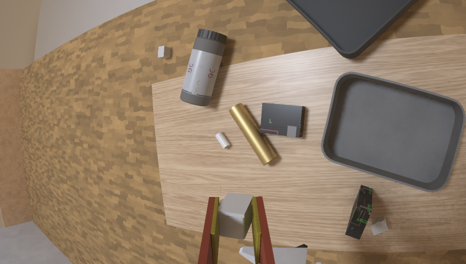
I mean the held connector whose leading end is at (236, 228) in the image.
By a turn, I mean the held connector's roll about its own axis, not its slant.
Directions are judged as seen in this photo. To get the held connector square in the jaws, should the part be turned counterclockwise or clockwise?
Counterclockwise
